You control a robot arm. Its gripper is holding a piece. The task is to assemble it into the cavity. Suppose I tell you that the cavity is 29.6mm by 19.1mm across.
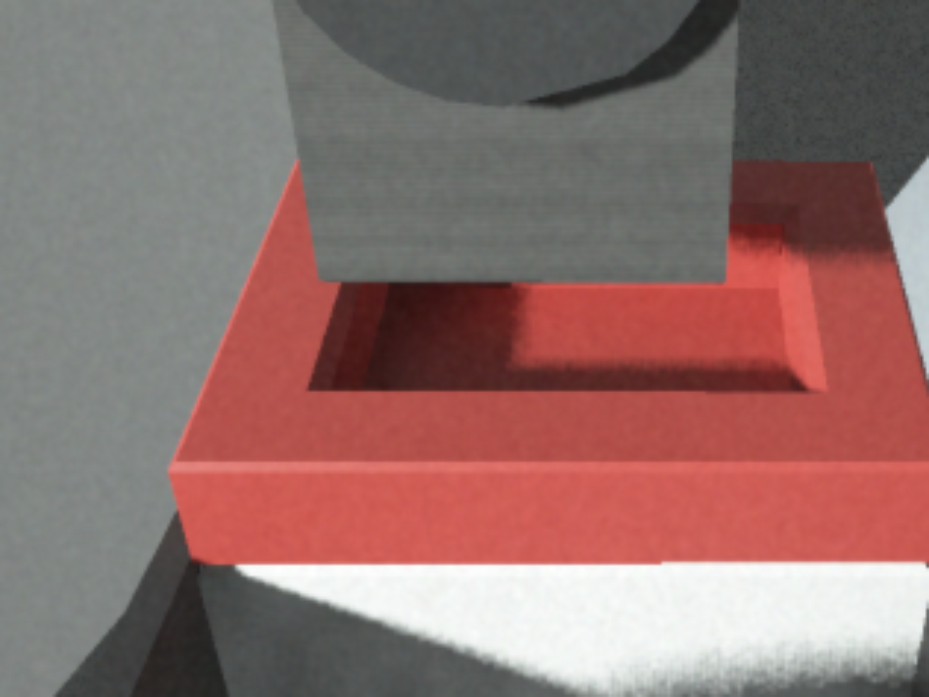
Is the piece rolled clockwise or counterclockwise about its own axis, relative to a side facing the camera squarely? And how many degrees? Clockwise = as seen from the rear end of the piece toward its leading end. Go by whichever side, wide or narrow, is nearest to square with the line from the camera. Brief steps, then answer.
Across its leading end, its midline runs from (339, 227) to (721, 229)
Square to the camera, that would run from (336, 238) to (719, 218)
So it's rolled about 6° clockwise
Final answer: 6° clockwise
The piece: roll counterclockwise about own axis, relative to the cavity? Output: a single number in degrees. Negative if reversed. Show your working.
Across its leading end, its midline runs from (339, 227) to (721, 229)
Matched to the cavity, that would run from (339, 227) to (721, 229)
So it's rolled about 0°
Final answer: 0
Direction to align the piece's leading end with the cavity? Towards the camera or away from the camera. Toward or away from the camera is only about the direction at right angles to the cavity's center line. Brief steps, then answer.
Leading end at (531, 228), cavity at (576, 287)
Gap along the axis ≈ 10.9 mm
Pushed straight in, it lands at (539, 375)
Its miss has a component of 85.1 px towards the camera
Scale that way ≈ 9.59 px/mm
Offset = 85.1 / 9.59 = 8.9 mm
Final answer: Away
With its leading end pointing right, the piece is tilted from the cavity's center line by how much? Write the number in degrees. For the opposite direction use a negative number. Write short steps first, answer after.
Leading end at (531, 228)
10 mm back along its center line: (522, 71)
If it were straight, that would be at (523, 71)
The difference has a component of 0.1 px left
At about 19.03 px/mm, that's 0.1 / 19.03 = 0.0 mm
Its rear end leans asin(0.0 / 10) = 0° that way
Final answer: 0
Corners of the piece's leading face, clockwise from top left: (357, 174), (717, 177), (725, 288), (319, 286)
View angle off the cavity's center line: 54°
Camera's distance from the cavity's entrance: 9.2 cm
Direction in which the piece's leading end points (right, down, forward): [-0.02, 0.82, 0.58]
